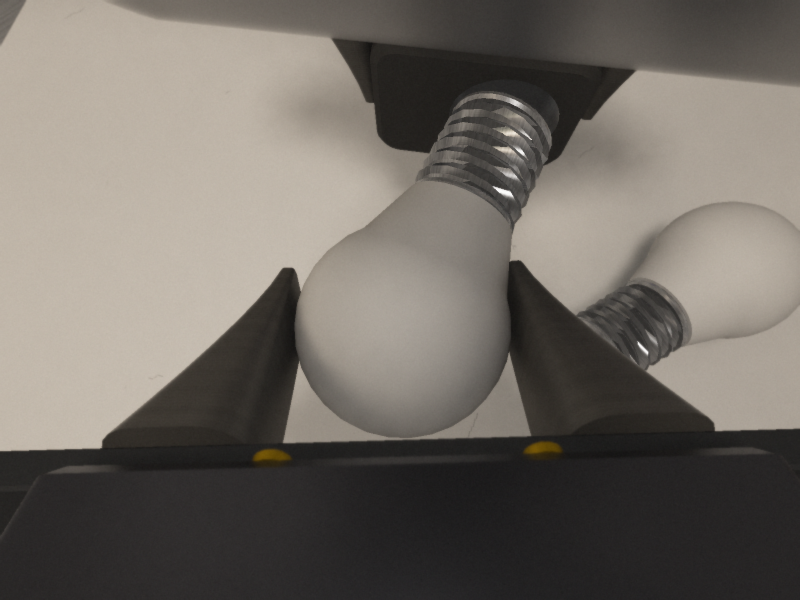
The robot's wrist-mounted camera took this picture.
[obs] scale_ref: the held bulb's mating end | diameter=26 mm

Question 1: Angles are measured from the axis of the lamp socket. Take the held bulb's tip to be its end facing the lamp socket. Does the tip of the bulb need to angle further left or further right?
Further left
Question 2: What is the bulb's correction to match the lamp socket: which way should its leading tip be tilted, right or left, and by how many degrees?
Left, 17 degrees
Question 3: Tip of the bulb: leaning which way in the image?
Right
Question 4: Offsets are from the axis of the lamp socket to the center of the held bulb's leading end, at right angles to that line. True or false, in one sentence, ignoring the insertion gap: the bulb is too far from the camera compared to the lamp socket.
False, it is not too far from the camera.
